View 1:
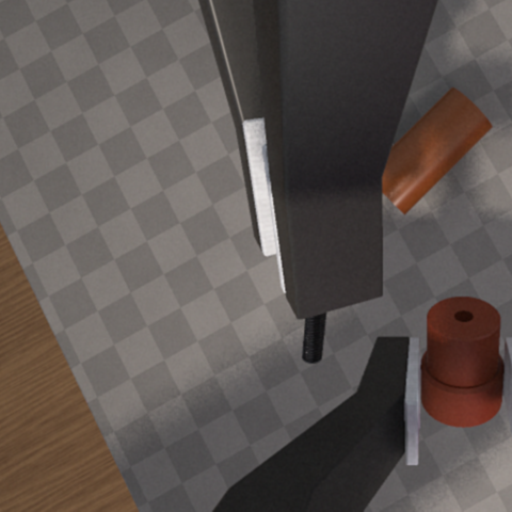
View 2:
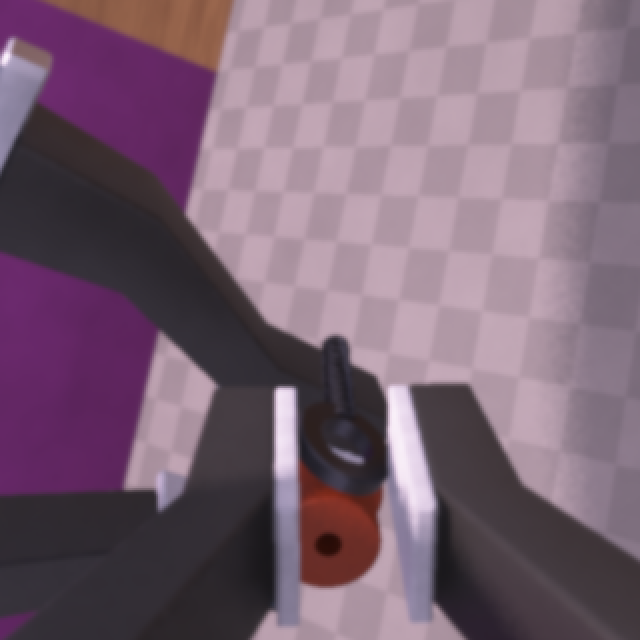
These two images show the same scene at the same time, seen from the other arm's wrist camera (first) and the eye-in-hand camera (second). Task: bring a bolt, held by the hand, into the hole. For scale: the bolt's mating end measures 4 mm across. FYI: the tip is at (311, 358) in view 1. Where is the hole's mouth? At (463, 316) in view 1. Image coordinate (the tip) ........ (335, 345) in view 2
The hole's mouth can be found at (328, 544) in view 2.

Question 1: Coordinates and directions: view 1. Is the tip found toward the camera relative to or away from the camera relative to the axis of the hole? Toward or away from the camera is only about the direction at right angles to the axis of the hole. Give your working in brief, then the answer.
View 1: tip at (311, 358), hole at (463, 316)
View 2: tip at (335, 345), hole at (328, 544)
Let g be the gap along the axis, d the offset away from view 1's camera, and s the offset to the right in view 1
s ≈ -31.6 mm
In view 1 it looks -9.2 mm out along the axis: 0.81 g + 0.58 d + 0.09 s = -9.2
In view 2 it looks 2.9 mm across the axis (right is positive): 0.9 d - 0.44 s = 2.9
Solving: g = 0.9 mm, d = -12.2 mm
Answer: toward
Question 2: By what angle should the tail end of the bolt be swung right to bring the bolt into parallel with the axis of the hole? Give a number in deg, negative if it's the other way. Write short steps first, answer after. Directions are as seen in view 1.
Tip at (311, 358)
10 mm back along its center line: (316, 314)
If it were straight, that would be at (306, 316)
The difference has a component of 8.8 px right
At about 5.39 px/mm, that's 8.8 / 5.39 = 1.6 mm
Its tail end leans asin(1.6 / 10) = 9° that way, so its tip points left
Answer: -9
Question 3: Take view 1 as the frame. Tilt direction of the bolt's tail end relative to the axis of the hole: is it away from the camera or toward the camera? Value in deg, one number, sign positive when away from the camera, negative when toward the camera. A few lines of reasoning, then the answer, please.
Tip at (311, 358)
10 mm back along its center line: (316, 314)
If it were straight, that would be at (306, 316)
The difference has a component of 2.1 px away from the camera
At about 3.19 px/mm, that's 2.1 / 3.19 = 0.7 mm
Its tail end leans asin(0.7 / 10) = 4° that way, so its tip points toward the camera
Answer: +4
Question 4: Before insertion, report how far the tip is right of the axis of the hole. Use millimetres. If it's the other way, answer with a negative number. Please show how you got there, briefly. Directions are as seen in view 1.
Tip at (311, 358), hole at (463, 316)
Gap along the axis ≈ 1.0 mm
Pushed straight in, it lands at (312, 361)
Its miss has a component of 152.5 px left
Scale that way ≈ 4.82 px/mm
Offset = 152.5 / 4.82 = 31.6 mm
Answer: -31.6
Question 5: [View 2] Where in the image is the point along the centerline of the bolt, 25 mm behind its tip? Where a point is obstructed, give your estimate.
(344, 468)
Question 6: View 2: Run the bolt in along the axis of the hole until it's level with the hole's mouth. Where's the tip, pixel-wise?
(334, 342)
